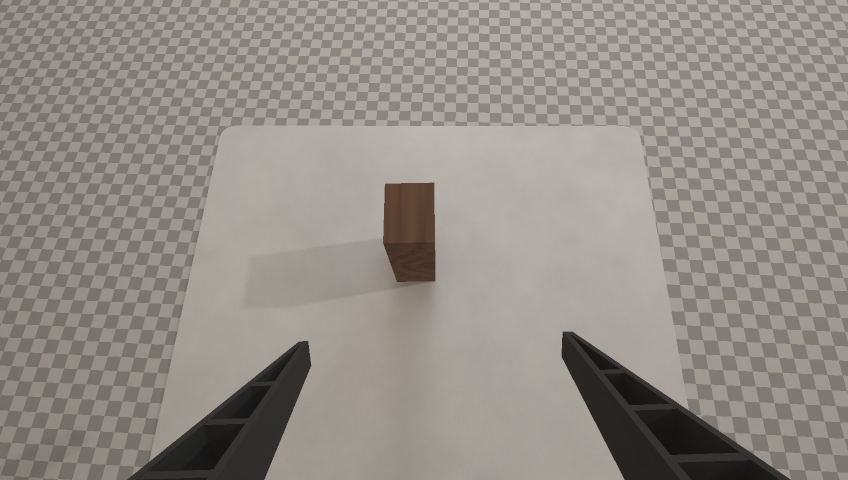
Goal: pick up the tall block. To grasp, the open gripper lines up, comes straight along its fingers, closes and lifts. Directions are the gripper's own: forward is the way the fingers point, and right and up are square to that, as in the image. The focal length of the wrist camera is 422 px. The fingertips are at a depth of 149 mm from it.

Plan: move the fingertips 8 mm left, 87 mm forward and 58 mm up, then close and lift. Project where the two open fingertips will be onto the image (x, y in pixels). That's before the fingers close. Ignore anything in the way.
(327, 165) and (499, 158)

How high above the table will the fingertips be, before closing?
79 mm

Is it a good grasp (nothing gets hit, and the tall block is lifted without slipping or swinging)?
No
